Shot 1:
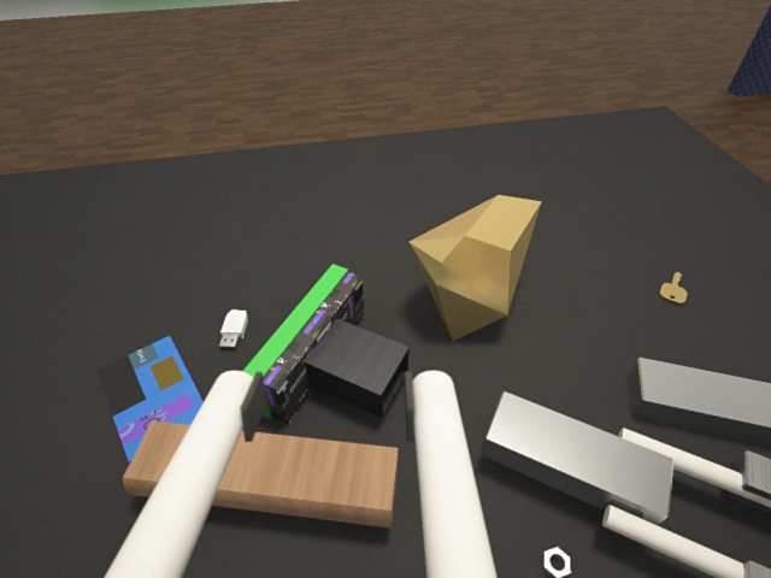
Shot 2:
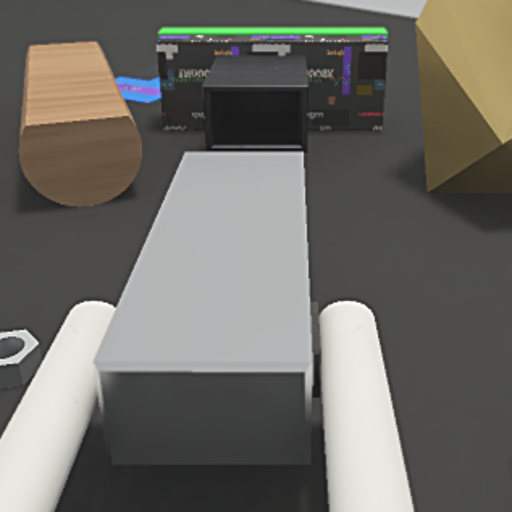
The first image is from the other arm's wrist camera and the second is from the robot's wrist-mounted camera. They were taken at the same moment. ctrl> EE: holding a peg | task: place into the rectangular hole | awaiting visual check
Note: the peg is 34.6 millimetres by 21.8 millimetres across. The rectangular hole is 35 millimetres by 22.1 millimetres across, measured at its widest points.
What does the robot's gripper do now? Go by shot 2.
It's lined up and straight, so slide it straight in.
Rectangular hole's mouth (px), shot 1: [395, 382]
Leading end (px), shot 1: [491, 422]
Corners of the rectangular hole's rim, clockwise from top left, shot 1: [407, 352], [406, 371], [384, 412], [383, 394]
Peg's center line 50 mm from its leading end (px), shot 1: [574, 457]
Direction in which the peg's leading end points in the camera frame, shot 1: [-0.89, -0.32, 0.32]
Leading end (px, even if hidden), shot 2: [245, 184]
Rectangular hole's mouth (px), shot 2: [256, 120]
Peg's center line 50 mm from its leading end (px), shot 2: [231, 269]
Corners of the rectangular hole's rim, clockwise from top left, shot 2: [210, 92], [300, 92], [300, 146], [212, 146]
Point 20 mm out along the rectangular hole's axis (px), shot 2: [253, 136]
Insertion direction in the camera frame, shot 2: [0.00, -0.40, 0.92]
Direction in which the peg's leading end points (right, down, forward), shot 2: [0.00, -0.40, 0.92]
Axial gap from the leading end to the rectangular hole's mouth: 65.0 mm
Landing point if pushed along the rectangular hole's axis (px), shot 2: [256, 119]
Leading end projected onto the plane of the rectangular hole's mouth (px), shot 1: [395, 382]
